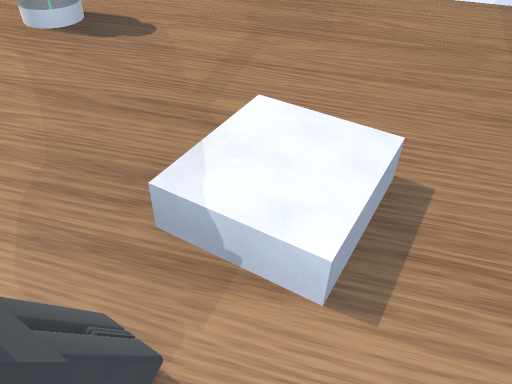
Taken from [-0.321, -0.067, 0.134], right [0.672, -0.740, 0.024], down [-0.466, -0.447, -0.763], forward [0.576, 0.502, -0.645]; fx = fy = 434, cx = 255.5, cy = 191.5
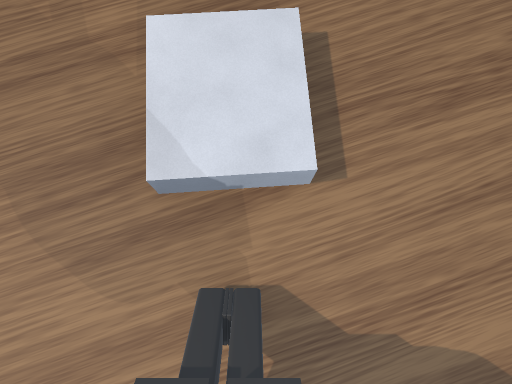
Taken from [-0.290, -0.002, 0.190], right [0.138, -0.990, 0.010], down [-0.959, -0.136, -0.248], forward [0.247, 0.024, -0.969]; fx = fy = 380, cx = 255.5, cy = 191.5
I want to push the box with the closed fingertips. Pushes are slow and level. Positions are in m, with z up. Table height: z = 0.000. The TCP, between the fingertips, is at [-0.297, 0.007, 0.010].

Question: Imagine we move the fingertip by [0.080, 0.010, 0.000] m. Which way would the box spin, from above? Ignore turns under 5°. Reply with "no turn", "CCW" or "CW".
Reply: no turn

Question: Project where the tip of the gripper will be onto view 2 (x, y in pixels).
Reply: [234, 136]

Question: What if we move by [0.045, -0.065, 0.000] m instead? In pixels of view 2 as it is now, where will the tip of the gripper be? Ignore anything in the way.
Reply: [377, 224]

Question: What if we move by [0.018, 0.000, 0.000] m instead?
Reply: [235, 262]

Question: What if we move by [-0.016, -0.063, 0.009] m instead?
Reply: [370, 363]
